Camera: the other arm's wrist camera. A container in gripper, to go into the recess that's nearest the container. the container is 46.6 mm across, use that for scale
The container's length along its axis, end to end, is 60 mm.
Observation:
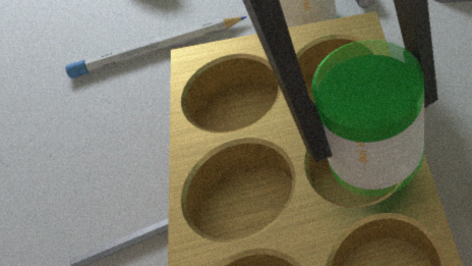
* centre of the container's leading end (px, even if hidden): (376, 153)
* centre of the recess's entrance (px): (357, 156)
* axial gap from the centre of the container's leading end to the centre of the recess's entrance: 13.6 mm
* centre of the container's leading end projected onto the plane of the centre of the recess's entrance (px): (377, 167)
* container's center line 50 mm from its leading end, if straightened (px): (373, 95)
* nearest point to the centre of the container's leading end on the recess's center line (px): (356, 143)
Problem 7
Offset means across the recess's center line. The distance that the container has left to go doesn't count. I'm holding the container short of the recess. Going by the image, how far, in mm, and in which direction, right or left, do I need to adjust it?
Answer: 9.6 mm, left
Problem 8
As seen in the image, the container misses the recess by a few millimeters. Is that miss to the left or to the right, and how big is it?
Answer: To the right, 9.6 mm
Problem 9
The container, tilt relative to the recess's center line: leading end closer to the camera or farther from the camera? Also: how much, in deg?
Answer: closer, 2 degrees
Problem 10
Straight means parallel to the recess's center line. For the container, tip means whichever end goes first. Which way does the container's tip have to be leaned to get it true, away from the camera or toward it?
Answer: Away
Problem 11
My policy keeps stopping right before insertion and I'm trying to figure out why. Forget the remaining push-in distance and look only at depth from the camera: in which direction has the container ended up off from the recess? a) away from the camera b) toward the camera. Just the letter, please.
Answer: b
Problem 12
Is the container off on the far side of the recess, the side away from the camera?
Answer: No
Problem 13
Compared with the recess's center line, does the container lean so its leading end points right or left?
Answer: right
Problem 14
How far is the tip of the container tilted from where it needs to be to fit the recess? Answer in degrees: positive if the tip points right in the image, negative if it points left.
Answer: +2°
